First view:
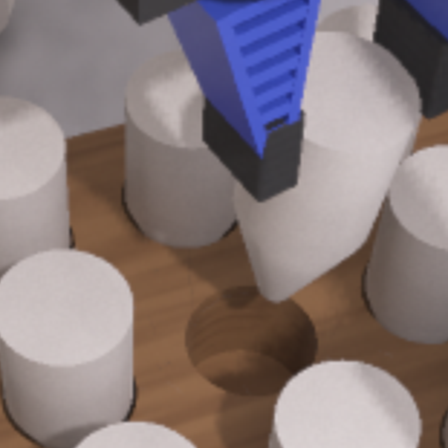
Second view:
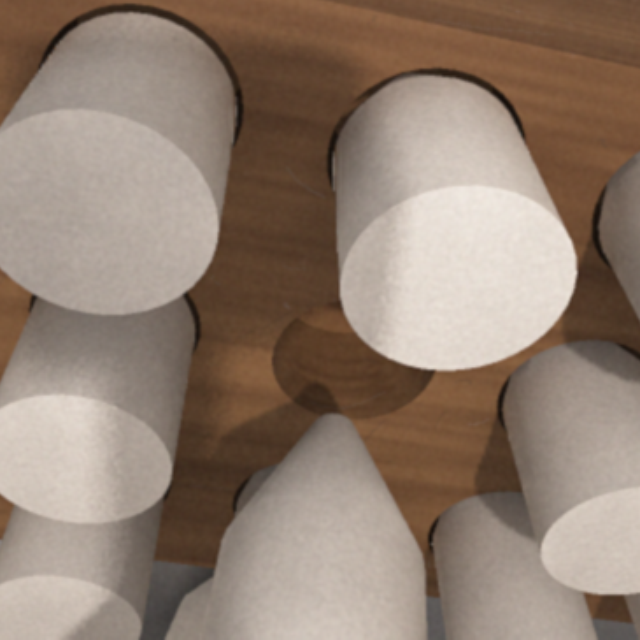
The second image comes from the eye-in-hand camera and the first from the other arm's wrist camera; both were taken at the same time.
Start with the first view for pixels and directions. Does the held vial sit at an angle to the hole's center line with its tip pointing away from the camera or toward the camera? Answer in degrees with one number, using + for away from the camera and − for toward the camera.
-1
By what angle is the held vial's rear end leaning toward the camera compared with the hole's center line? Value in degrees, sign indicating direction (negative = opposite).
-1
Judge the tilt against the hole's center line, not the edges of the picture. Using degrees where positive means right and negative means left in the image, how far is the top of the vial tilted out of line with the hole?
7°
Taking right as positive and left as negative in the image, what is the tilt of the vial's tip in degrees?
-7°
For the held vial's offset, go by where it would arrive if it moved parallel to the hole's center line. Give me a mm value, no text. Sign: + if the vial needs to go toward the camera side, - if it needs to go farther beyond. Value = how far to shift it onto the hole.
2.5
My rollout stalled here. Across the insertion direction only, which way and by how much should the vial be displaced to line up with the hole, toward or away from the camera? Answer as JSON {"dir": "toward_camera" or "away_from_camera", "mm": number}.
{"dir": "toward_camera", "mm": 2.5}
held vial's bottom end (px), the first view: [274, 288]
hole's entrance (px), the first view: [251, 340]
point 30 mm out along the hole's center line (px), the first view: [264, 249]
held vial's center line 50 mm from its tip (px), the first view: [337, 106]
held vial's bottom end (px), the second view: [334, 429]
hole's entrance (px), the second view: [354, 362]
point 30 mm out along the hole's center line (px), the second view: [364, 508]
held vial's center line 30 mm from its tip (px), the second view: [318, 598]
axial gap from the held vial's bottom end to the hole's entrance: 15.4 mm
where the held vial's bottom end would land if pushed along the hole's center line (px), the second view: [331, 361]
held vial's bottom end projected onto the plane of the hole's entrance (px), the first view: [267, 333]
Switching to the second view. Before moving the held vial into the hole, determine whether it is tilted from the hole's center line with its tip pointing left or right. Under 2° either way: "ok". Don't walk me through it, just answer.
right
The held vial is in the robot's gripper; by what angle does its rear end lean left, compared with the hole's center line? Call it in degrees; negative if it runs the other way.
6
